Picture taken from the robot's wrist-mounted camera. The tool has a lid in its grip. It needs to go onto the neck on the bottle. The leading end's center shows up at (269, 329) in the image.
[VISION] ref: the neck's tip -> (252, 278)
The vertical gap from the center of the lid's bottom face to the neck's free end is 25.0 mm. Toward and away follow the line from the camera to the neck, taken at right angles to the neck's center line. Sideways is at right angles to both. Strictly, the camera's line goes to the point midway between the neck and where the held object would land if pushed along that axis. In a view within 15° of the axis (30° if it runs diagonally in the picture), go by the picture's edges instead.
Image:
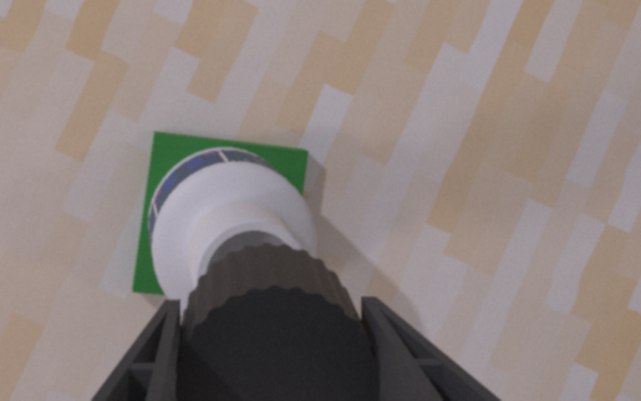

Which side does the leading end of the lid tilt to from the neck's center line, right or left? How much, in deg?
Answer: right, 8 deg
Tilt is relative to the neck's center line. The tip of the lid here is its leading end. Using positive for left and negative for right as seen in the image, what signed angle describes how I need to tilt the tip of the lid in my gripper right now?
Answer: 8°
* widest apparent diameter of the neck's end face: 114 px
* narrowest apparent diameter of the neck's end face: 107 px
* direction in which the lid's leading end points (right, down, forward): [-0.01, -0.02, 1.00]
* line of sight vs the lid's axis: 24 deg
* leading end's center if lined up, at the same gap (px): (279, 328)
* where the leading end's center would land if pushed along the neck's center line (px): (243, 279)
